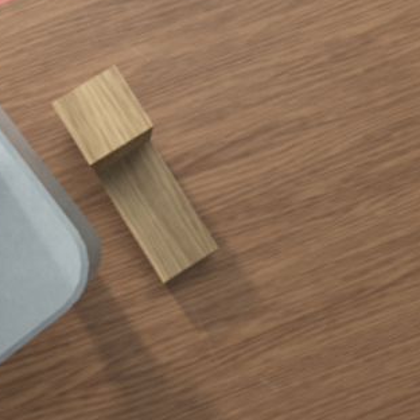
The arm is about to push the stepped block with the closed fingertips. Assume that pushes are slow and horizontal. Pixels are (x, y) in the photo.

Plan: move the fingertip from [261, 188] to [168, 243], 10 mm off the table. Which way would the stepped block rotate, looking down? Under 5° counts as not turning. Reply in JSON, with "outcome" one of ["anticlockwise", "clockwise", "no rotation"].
{"outcome": "clockwise"}
